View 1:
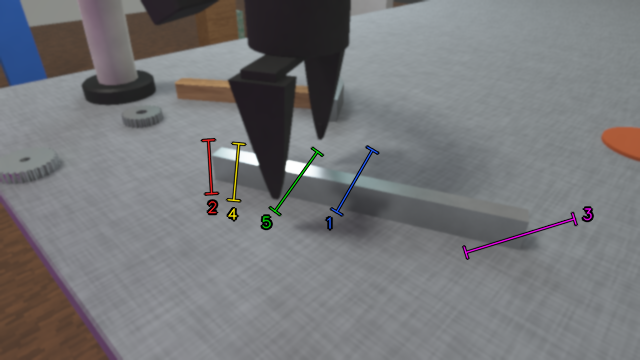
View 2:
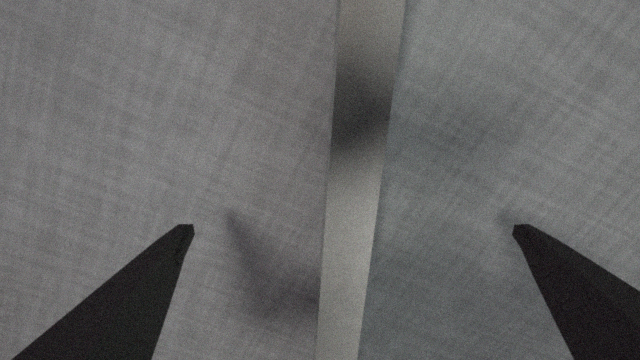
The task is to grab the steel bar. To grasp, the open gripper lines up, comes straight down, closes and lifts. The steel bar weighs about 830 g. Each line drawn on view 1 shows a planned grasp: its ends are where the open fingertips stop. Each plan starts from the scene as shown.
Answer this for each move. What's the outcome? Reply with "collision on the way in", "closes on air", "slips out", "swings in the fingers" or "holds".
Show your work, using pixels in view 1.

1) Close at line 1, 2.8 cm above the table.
Open fingertips: (336, 211) and (372, 150)
Way in: clear.
Between the pads: nothing. They close 0.2 cm short of it.
Answer: closes on air

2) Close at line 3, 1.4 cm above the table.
Open fingertips: (465, 252) and (574, 218)
Way in: clear.
The fingers overlap it by 1.2 cm from their tips.
They meet a corner or a slope.
That's too steep for friction to hold.
Answer: slips out
